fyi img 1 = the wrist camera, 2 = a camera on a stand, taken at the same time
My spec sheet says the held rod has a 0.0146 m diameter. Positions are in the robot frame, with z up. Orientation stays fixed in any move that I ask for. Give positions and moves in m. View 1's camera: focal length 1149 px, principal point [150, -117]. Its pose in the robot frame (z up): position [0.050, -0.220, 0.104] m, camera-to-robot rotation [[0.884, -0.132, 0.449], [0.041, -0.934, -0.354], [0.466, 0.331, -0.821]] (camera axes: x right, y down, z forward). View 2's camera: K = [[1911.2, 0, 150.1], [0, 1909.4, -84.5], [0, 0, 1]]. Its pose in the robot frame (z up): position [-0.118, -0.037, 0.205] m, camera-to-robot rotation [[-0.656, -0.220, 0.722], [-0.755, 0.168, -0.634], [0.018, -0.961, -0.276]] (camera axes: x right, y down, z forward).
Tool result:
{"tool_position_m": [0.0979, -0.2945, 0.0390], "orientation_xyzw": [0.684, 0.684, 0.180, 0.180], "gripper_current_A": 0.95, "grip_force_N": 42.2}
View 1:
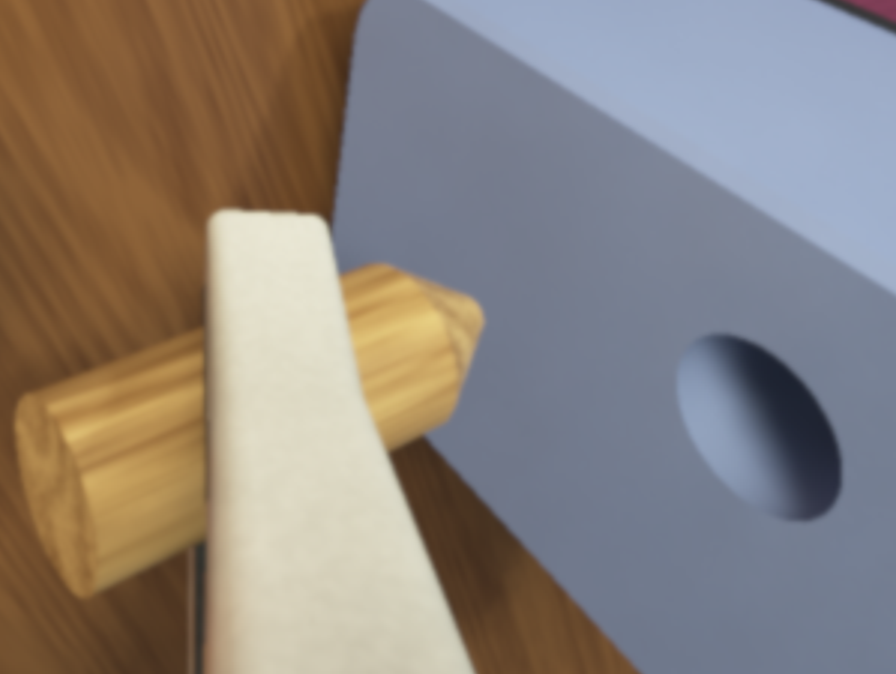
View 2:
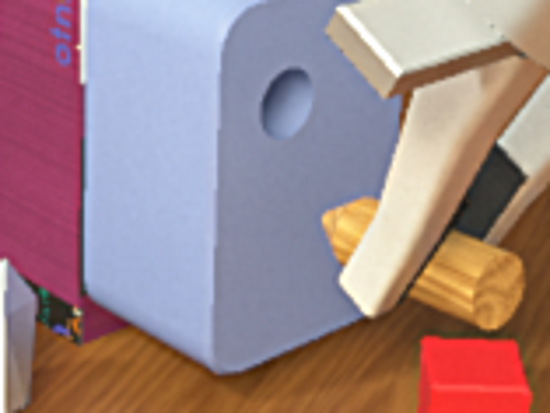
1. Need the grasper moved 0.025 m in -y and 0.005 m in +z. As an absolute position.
[0.0979, -0.3195, 0.0440]
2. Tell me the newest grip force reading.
42.2 N
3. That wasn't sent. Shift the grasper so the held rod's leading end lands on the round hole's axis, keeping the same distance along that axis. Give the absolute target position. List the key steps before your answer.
Now at [0.0979, -0.2945, 0.0390]
Move by [0.0000, 0.0005, 0.0210]
x: 0.0979 + 0.0000 = 0.0979
y: -0.2945 + 0.0005 = -0.2940
z: 0.0390 + 0.0210 = 0.0600
Answer: [0.0979, -0.2940, 0.0600]
